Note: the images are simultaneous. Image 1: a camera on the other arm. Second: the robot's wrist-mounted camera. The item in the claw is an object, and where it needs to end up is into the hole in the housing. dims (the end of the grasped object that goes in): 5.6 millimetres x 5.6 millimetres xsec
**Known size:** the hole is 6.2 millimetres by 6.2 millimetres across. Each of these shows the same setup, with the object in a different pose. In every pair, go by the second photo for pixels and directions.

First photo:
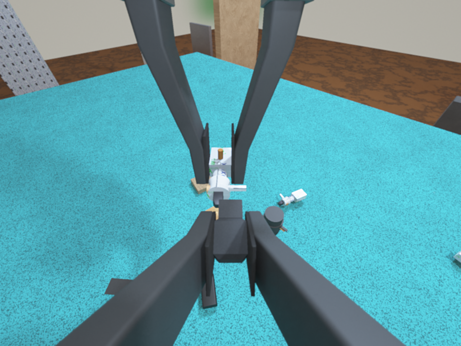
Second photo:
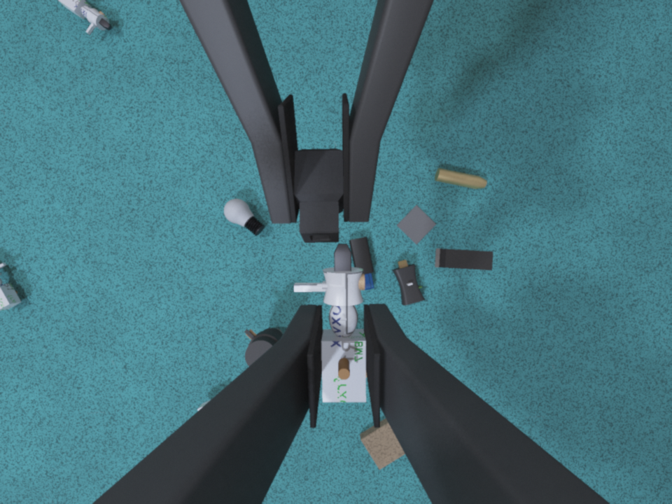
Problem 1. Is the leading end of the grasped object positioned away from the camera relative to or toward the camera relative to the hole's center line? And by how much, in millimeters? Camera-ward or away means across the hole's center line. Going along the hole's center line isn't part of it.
away, 4.9 mm

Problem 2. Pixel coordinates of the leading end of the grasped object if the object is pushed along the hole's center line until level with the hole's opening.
(342, 241)

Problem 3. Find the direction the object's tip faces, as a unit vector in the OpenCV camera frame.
[-0.01, -0.99, -0.11]

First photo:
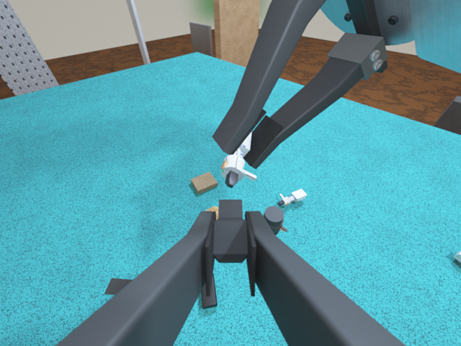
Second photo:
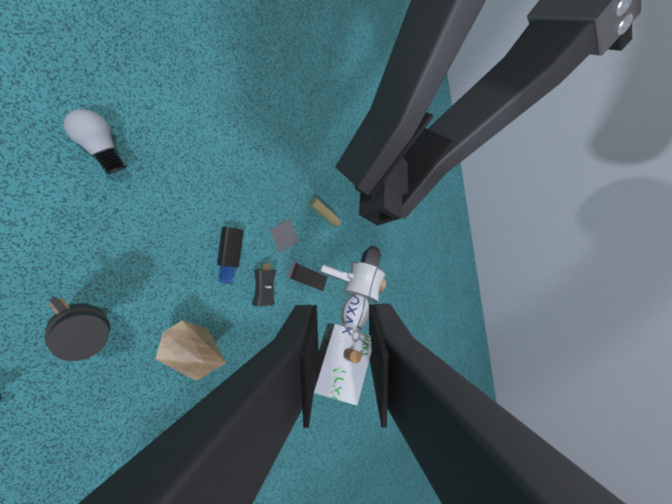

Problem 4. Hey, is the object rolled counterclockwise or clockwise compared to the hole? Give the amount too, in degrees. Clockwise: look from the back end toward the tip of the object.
counterclockwise, 29°

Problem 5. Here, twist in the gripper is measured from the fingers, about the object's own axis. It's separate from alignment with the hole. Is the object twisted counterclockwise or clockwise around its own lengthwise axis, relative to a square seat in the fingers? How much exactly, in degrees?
clockwise, 18°

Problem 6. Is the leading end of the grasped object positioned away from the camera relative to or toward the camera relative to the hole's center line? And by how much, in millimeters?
away, 1.5 mm

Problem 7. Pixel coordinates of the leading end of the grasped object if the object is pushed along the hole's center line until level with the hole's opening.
(375, 218)

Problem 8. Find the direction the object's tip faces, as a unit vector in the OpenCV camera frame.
[0.30, -0.91, 0.29]

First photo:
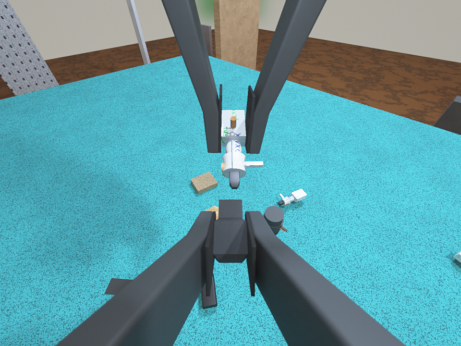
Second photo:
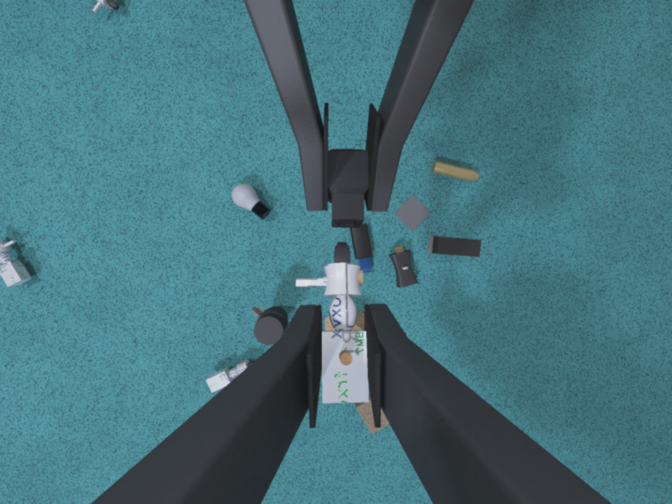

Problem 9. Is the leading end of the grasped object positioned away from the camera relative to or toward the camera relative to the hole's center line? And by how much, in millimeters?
toward, 2.6 mm

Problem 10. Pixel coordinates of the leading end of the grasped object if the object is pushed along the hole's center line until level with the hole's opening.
(341, 222)

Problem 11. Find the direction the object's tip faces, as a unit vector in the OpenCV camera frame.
[-0.01, -0.97, 0.23]

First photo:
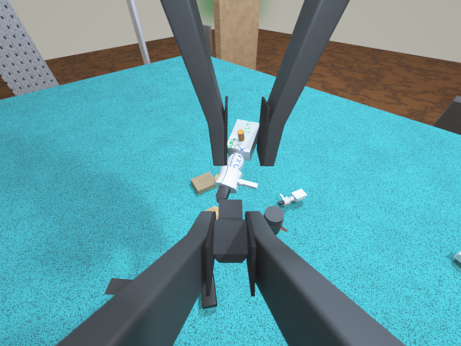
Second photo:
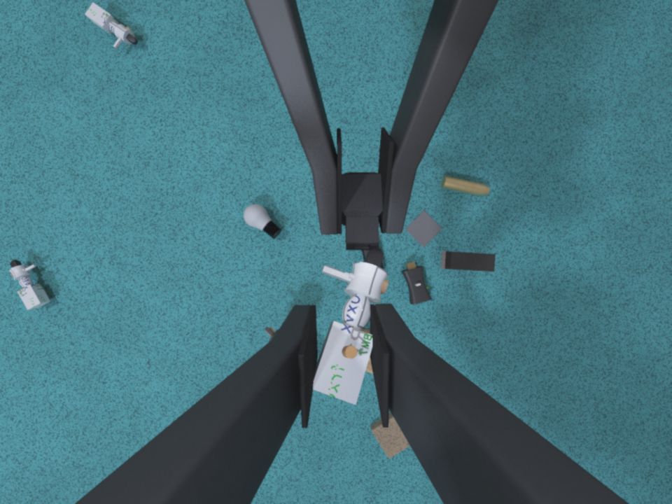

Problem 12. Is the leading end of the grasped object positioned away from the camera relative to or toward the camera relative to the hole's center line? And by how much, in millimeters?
away, 1.3 mm

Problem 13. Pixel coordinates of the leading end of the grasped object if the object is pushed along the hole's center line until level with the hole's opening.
(376, 247)

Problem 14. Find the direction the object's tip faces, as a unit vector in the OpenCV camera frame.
[0.32, -0.89, 0.33]
